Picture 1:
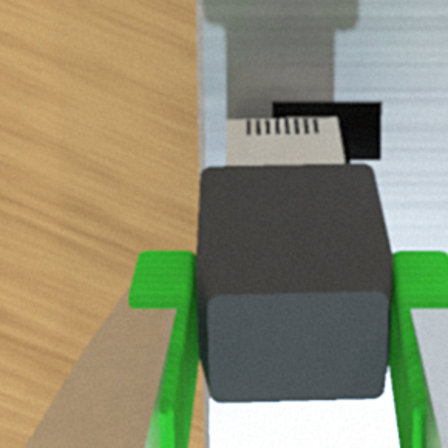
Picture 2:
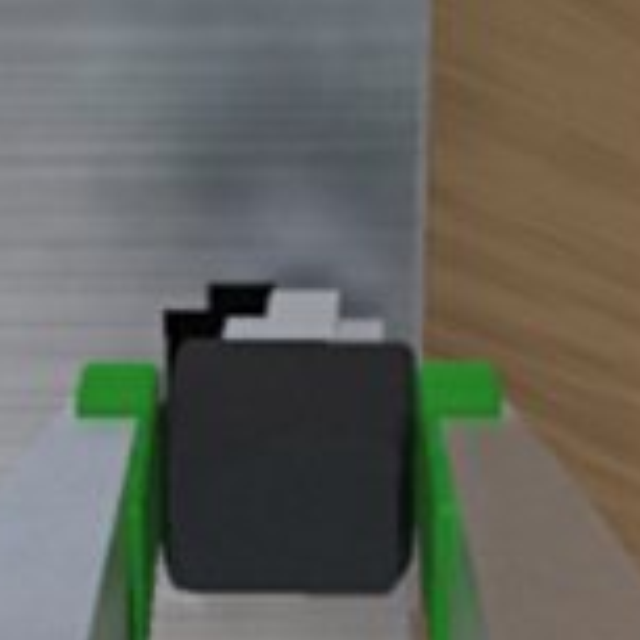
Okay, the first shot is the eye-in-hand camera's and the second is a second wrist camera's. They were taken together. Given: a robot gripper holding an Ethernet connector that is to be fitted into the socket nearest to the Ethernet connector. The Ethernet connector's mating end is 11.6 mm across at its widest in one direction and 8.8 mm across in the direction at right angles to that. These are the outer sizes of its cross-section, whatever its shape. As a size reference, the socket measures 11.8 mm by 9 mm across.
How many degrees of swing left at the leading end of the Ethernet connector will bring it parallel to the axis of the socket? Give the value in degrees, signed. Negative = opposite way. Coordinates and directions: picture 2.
3
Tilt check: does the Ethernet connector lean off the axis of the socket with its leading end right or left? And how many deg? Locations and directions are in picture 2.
3° right
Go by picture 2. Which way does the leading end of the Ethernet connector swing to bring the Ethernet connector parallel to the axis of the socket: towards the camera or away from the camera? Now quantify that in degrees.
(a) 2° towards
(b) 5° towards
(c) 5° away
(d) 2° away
b
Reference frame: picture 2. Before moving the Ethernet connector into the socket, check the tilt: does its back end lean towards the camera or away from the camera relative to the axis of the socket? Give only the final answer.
towards
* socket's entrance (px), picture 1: (326, 131)
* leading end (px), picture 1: (281, 145)
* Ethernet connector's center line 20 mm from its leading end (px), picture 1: (289, 244)
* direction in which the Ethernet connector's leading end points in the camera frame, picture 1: [-0.05, -0.33, 0.94]
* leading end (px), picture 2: (305, 360)
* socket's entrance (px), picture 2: (241, 350)
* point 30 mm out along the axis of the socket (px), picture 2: (233, 511)
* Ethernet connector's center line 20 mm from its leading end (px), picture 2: (293, 439)
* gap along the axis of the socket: 3.2 mm
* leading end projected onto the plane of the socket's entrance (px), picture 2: (305, 345)
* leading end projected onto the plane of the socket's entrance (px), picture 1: (281, 135)
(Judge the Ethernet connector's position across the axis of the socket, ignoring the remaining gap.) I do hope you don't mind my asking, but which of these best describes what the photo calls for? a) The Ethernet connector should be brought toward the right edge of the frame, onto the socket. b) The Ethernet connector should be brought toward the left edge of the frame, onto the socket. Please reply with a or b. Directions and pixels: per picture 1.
a
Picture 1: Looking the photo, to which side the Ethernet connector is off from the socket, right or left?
Left
